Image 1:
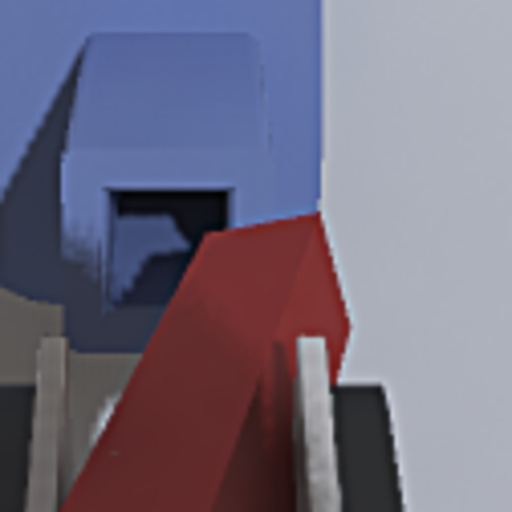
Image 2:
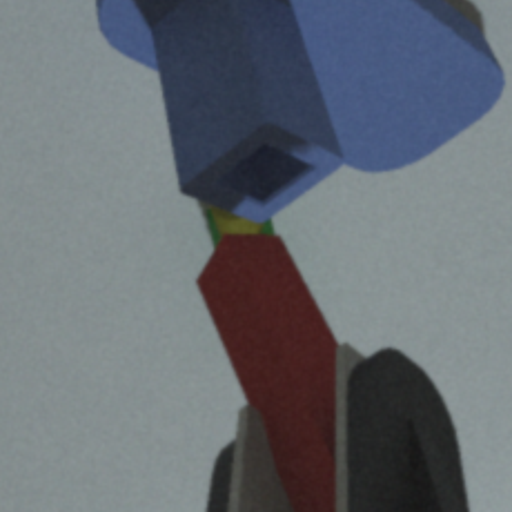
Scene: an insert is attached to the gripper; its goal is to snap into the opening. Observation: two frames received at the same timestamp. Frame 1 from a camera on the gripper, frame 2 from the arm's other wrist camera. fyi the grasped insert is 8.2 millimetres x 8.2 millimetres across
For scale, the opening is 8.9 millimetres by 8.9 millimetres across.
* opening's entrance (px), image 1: (168, 251)
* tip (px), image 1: (278, 280)
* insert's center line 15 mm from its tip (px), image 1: (239, 381)
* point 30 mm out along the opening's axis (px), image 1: (164, 488)
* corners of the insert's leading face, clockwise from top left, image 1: (206, 233), (320, 211), (351, 327), (237, 347)
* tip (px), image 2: (238, 257)
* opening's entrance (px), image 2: (264, 176)
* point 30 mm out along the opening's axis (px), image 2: (326, 415)
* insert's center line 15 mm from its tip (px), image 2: (287, 359)
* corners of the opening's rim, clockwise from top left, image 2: (214, 184), (265, 145), (312, 167), (262, 204)
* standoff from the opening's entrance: 7 mm
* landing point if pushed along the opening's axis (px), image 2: (227, 210)
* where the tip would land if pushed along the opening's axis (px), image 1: (273, 237)

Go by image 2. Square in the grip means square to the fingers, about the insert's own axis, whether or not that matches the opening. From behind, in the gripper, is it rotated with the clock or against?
against

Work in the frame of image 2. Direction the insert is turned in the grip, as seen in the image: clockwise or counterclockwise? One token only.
counterclockwise

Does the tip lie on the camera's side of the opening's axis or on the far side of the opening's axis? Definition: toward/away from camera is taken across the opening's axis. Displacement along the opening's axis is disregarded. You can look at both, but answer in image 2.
far side

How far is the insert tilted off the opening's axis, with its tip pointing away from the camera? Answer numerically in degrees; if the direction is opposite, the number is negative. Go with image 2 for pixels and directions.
6

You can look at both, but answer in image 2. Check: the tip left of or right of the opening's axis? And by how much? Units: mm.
5 mm left

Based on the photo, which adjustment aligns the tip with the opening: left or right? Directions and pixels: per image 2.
right

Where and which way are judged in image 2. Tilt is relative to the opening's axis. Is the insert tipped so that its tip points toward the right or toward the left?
Its tip points toward the left.

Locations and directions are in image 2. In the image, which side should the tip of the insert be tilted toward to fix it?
Right

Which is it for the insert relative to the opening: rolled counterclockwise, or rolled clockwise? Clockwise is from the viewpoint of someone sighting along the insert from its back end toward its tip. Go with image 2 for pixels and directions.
counterclockwise
